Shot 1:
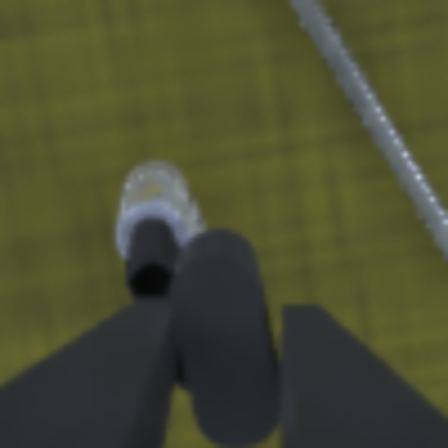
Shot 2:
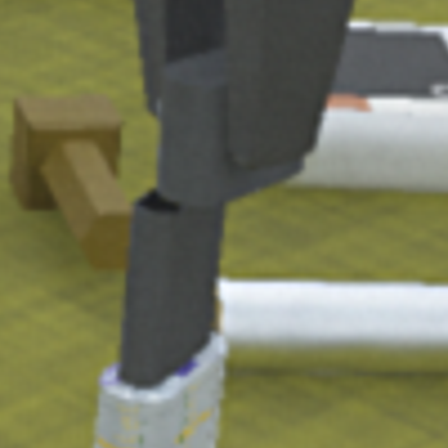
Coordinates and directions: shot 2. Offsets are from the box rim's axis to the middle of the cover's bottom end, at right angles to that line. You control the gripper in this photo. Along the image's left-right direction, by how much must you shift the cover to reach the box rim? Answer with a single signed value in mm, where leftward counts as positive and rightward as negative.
+5.7 mm
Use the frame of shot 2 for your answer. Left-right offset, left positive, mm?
-5.7 mm
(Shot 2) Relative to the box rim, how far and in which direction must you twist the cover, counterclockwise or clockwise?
Twist it 12° counterclockwise.
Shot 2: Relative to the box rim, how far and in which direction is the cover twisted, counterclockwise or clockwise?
It's twisted 12° clockwise.
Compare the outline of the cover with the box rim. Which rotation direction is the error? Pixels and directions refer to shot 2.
Clockwise
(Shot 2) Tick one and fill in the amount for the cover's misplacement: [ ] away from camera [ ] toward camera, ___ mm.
Toward camera, 4.1 mm
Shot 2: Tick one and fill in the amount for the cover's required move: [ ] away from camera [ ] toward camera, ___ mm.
Away from camera, 4.1 mm
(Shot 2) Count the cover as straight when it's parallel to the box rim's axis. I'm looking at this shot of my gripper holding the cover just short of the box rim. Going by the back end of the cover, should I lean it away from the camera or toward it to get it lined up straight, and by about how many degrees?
Toward the camera, 3°
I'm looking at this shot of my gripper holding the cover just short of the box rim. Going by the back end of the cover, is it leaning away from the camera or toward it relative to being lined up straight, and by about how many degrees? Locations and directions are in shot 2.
Away from the camera, 3°
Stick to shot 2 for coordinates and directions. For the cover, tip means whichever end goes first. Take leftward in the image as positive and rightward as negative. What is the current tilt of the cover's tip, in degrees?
-2°
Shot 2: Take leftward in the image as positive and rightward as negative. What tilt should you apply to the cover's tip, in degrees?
2°
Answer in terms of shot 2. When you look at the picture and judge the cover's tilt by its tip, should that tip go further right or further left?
The tip should go further left.
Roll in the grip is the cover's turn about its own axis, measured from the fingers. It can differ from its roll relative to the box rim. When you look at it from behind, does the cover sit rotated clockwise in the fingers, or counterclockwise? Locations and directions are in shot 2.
counterclockwise
